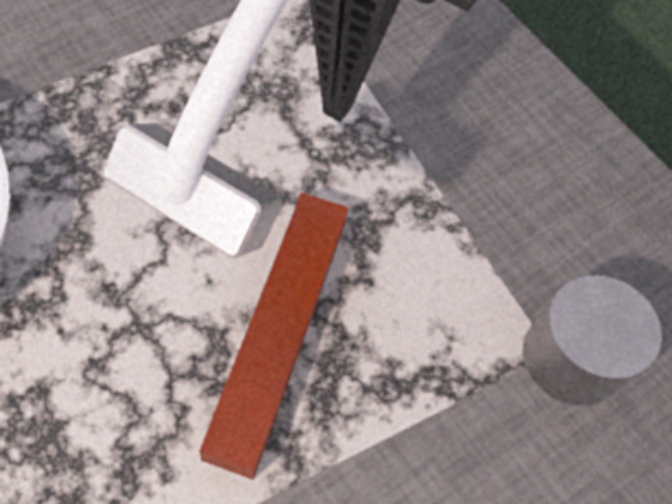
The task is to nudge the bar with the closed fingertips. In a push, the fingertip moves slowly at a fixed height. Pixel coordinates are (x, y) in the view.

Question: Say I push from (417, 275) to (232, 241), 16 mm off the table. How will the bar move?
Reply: It slides, and turns counterclockwise by about 40° (seen from above).
